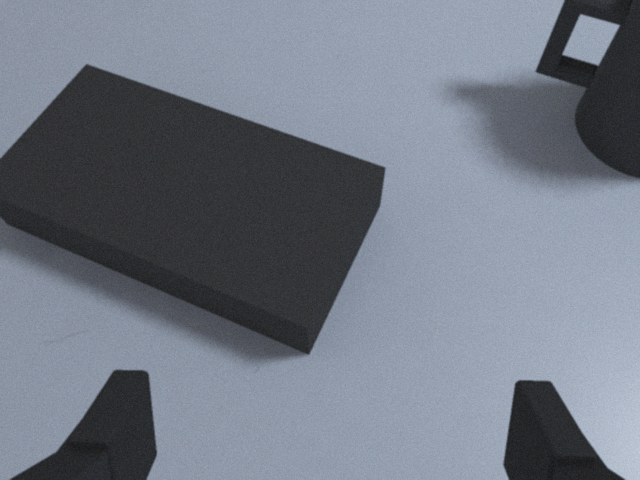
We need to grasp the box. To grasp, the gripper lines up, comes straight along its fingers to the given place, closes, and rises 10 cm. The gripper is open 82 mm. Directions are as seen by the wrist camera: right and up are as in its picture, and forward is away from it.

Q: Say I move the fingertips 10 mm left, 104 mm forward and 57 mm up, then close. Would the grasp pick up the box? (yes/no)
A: no

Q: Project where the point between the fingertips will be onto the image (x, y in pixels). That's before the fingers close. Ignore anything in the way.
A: [301, 202]

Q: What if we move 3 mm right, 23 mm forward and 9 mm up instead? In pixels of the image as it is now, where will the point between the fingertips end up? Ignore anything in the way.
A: [337, 357]

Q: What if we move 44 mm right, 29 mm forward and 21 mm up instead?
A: [485, 312]

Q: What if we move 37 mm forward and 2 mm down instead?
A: [327, 386]

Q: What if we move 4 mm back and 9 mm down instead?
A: [329, 462]

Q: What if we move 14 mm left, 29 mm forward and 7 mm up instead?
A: [279, 364]

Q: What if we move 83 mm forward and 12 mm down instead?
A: [326, 382]

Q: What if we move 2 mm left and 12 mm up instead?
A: [321, 367]

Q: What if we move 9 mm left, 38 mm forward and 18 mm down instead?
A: [297, 439]
